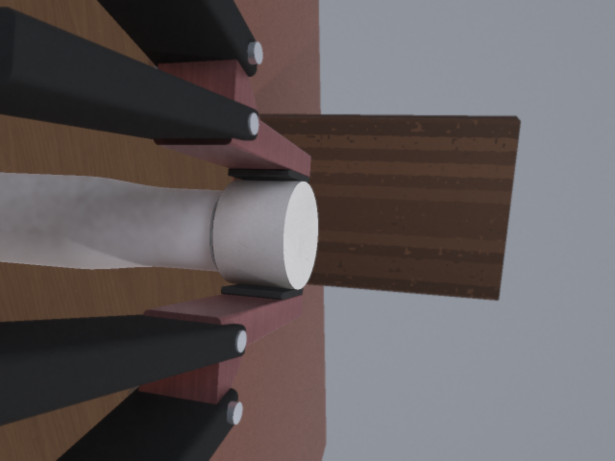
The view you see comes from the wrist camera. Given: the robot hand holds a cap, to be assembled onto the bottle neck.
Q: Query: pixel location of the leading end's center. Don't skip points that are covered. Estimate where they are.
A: [236, 231]
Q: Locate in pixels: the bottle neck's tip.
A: [227, 231]
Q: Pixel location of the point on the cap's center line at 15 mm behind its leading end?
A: [282, 234]
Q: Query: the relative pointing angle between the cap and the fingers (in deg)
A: 90
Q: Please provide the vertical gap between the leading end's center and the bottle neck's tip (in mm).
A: 3.9
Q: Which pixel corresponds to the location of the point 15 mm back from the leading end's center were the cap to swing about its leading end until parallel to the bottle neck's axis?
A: [283, 234]
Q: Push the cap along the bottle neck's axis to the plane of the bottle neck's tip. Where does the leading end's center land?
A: [224, 231]
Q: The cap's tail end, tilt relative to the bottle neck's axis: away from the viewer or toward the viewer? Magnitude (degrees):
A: 5° toward
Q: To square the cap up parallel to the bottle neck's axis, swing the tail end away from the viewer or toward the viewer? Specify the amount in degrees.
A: 5° away
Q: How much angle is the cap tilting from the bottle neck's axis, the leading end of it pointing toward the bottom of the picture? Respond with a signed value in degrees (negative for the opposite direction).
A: 0
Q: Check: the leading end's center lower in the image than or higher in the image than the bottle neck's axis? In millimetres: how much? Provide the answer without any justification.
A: 0.1 mm higher
